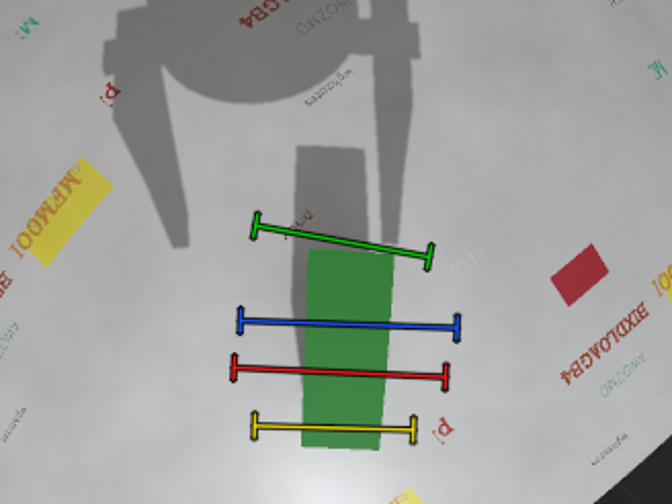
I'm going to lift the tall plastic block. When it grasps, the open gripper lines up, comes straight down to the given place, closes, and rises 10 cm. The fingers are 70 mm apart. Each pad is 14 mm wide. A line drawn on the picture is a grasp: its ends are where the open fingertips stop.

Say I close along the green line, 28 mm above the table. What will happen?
It's held firmly, and lifts cleanly.
